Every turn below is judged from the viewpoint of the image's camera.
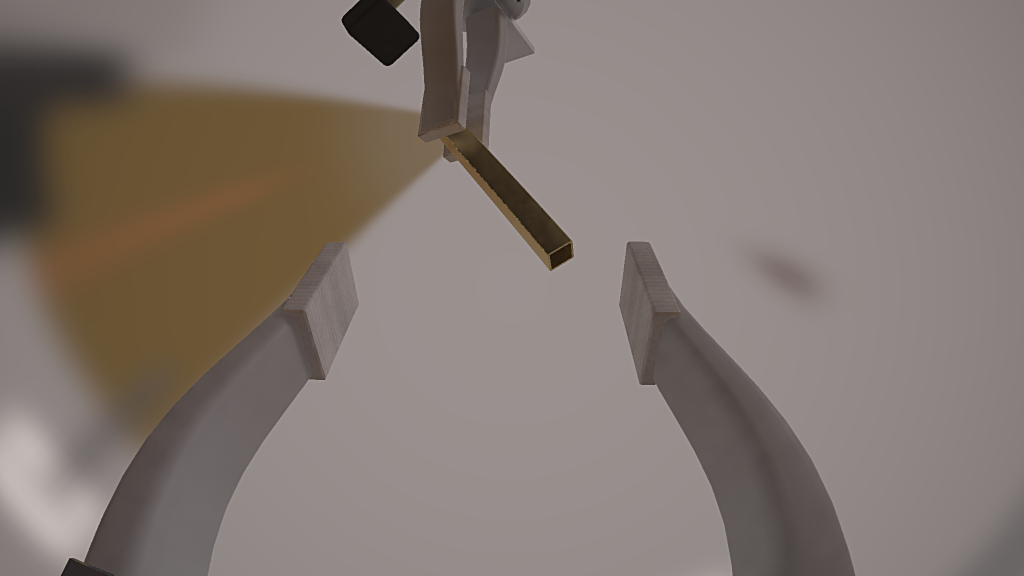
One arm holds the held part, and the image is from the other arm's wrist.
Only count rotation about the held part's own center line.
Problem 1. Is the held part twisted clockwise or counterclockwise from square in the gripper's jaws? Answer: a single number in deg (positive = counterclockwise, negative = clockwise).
-23

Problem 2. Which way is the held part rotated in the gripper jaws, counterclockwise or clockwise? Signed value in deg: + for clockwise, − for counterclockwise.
23
